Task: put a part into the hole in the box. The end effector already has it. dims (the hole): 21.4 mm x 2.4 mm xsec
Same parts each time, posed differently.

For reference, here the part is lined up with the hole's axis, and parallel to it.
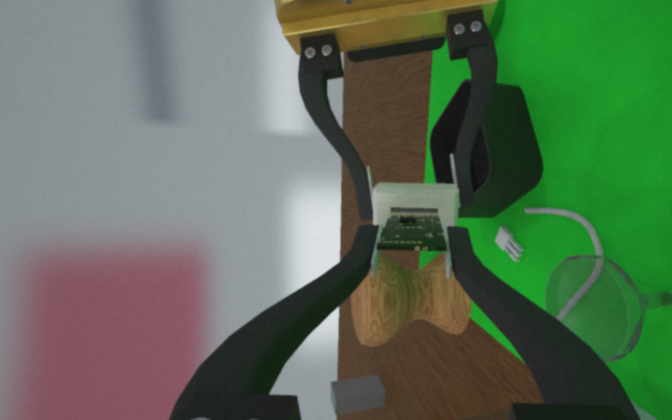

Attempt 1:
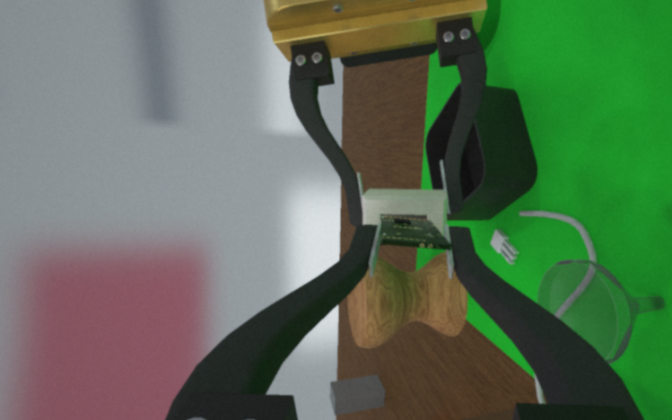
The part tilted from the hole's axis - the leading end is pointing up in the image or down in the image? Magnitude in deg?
Down, 3°
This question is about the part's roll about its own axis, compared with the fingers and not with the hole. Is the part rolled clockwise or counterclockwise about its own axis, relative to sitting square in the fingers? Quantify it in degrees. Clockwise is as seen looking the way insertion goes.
Clockwise, 5°
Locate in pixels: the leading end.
(405,219)
